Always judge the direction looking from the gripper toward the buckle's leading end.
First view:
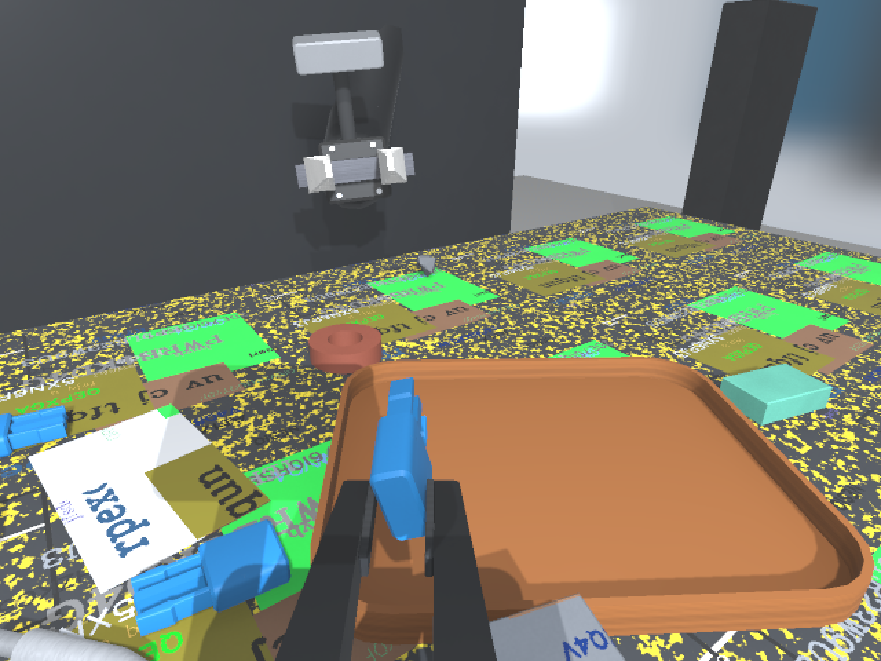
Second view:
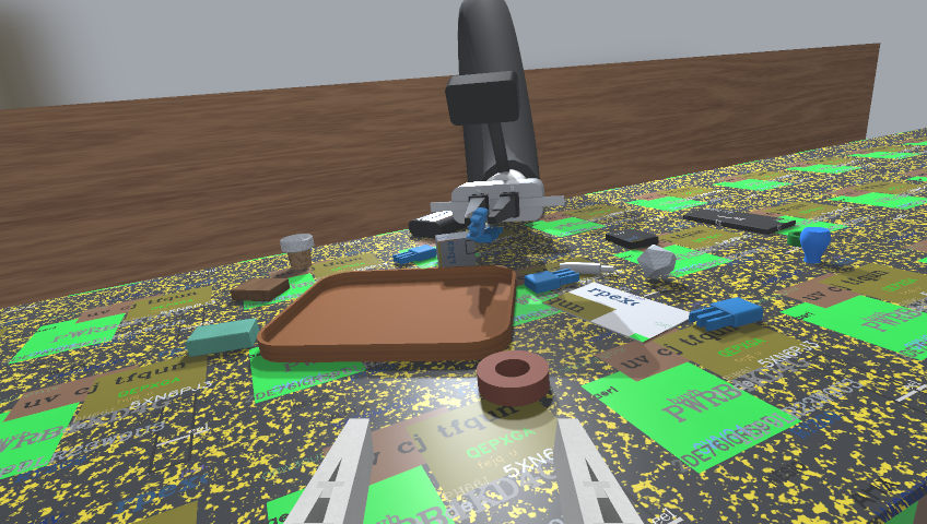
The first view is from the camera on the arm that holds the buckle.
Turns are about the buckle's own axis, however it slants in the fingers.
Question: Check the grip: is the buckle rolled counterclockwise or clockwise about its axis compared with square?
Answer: counterclockwise

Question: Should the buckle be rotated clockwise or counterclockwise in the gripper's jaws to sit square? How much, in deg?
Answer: clockwise, 15°
